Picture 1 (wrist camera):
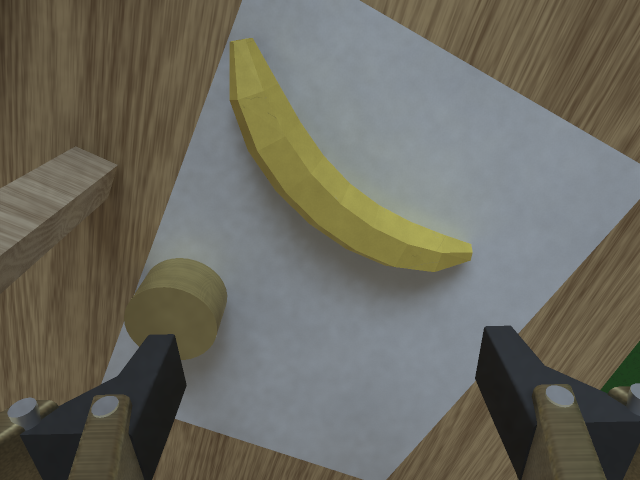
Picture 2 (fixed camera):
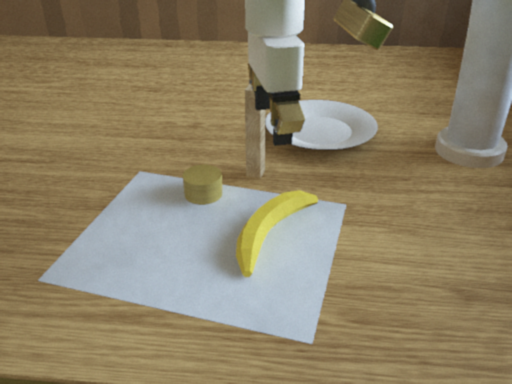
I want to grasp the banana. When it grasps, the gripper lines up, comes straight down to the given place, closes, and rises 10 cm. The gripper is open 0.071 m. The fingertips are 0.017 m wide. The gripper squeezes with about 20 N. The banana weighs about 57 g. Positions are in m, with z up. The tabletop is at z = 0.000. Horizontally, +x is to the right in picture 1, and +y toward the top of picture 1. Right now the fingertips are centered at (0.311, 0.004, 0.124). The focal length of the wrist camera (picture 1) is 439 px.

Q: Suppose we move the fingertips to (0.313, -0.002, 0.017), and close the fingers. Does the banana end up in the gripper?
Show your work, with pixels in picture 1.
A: Open fingertips: (252, 206) and (406, 202)
Their height above the table: 0.017 m
Way in: clear.
The fingers overlap it by 0.007 m from their tips.
They meet a corner or a slope.
That's too steep for friction to hold.
Answer: No.
